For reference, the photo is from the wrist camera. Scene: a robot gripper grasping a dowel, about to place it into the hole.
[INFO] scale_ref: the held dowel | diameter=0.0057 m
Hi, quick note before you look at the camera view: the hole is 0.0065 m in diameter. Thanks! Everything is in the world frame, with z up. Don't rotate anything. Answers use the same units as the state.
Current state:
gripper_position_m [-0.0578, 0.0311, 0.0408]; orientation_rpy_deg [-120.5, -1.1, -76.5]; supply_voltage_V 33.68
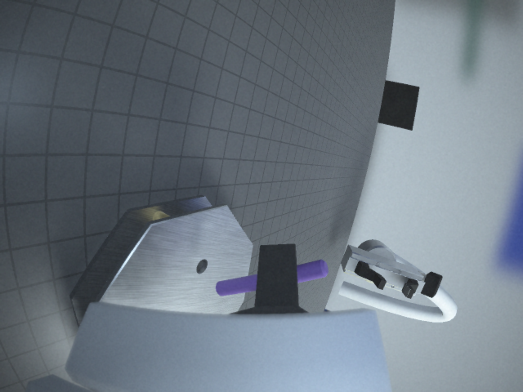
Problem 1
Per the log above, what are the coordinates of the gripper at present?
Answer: [-0.0578, 0.0311, 0.0408]

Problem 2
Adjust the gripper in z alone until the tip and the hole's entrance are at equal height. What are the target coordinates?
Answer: [-0.0578, 0.0311, 0.0296]
